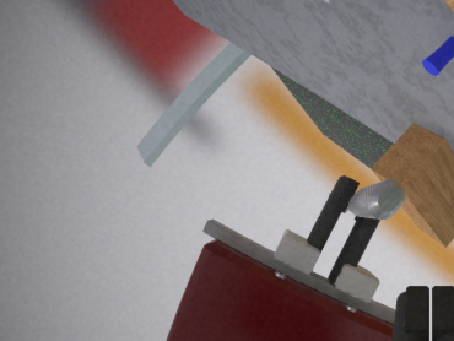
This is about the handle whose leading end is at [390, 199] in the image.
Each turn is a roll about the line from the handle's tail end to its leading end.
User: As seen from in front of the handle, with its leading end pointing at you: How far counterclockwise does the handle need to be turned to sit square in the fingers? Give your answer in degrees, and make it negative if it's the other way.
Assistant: 14
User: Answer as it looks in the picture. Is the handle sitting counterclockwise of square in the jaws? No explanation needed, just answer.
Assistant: no
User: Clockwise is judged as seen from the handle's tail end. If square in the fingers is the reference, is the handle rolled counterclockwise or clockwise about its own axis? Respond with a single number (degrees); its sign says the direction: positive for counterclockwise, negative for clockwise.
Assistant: 14
